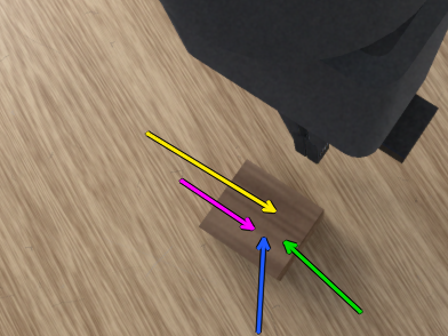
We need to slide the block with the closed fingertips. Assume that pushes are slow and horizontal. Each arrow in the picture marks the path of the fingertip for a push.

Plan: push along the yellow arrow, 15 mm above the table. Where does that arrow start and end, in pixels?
From (147, 133) to (273, 210)

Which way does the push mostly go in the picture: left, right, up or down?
right

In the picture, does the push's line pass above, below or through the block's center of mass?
Above it

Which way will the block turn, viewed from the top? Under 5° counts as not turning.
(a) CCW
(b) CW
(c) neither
b
